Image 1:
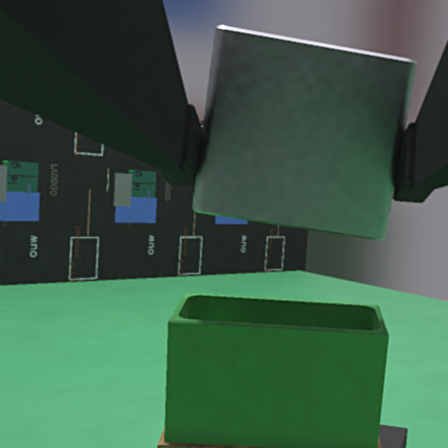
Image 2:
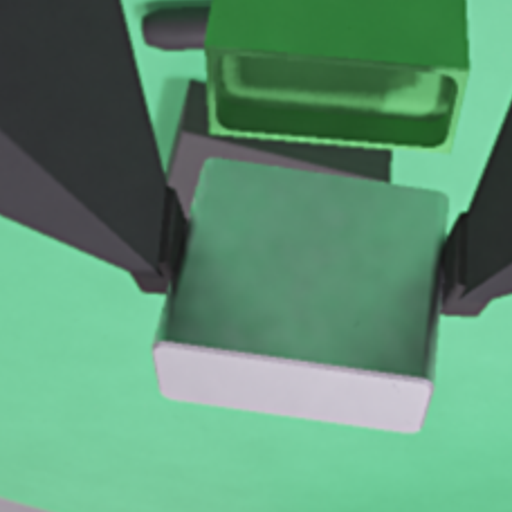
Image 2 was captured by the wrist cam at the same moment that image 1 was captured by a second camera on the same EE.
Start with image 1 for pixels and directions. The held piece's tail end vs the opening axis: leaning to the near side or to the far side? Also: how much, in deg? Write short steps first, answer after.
If it were straight, the held piece would be seen about 79° from end-on
It's seen about 79° from end-on
Its tail end leans 79 - 79 = 0°
Answer: 0°
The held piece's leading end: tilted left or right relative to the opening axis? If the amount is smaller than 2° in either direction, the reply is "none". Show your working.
Leading end at (290, 220)
30 mm back along its center line: (310, 89)
If it were straight, that would be at (299, 88)
The difference has a component of 11.5 px right
At about 4.51 px/mm, that's 11.5 / 4.51 = 2.5 mm
Its tail end leans asin(2.5 / 30) = 5° that way, so its leading end points left
Answer: left
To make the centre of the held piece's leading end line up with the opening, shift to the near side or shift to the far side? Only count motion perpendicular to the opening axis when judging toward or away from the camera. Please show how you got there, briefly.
Image 1: leading end at (290, 220), opening at (281, 311)
Image 2: leading end at (325, 204), opening at (334, 104)
Let g be the gap along the axis, d the offset away from image 1's camera, and s the offset to the right in image 1
s ≈ 0.5 mm
In image 1 it looks 21.1 mm out along the axis: 0.95 g + 0.31 d = 21.1
In image 2 it looks 17.6 mm out along the axis: 0.66 g + 0.75 d = 17.6
Solving: g = 20.4 mm, d = 5.5 mm
Answer: near side
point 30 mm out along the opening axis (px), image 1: (290, 182)
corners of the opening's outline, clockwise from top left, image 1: (189, 294), (374, 306), (382, 331), (175, 318)
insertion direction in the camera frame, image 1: [-0.08, 0.97, 0.21]
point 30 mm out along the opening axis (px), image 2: (327, 225)
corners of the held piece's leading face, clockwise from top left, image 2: (206, 156), (448, 191), (434, 249), (211, 217)
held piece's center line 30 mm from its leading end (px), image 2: (300, 341)
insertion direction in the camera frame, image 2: [0.02, -0.84, 0.54]
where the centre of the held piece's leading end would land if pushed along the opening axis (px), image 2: (330, 125)
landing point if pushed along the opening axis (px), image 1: (284, 304)
